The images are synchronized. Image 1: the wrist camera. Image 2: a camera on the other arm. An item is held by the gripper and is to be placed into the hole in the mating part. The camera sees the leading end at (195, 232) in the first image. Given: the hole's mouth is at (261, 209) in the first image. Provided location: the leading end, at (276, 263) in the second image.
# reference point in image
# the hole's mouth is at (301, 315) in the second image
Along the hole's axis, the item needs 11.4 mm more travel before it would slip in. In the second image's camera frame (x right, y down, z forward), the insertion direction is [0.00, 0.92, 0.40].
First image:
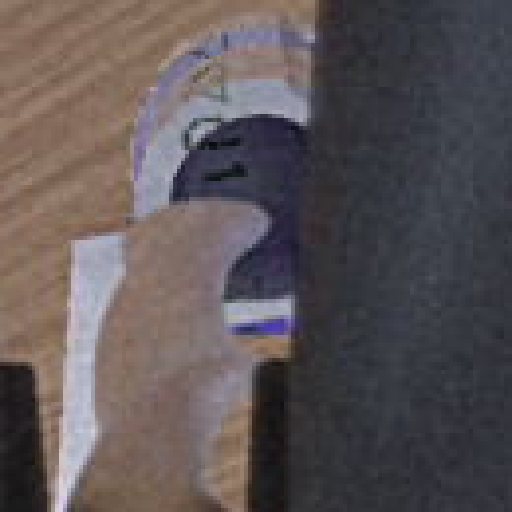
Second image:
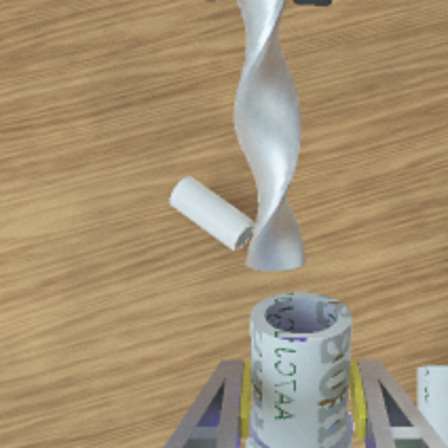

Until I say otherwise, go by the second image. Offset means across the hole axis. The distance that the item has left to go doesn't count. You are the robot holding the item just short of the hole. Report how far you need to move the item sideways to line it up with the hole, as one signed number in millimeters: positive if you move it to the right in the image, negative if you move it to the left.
+5.2 mm

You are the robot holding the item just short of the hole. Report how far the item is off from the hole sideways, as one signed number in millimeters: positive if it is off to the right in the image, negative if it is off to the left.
-5.2 mm

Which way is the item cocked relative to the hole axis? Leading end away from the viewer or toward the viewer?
away

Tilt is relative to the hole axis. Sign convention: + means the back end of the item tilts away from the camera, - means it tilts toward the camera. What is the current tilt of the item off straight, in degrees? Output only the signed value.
-10

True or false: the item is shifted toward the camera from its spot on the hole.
False

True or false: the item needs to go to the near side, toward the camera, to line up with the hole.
True

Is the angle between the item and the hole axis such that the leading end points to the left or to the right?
right

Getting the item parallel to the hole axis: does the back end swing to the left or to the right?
right
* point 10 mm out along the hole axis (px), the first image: (261, 229)
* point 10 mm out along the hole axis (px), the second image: (301, 271)
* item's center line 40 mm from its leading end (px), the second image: (264, 69)
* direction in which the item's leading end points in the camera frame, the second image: [0.05, 0.84, 0.55]
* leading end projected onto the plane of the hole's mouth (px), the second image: (276, 313)
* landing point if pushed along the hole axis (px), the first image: (198, 209)
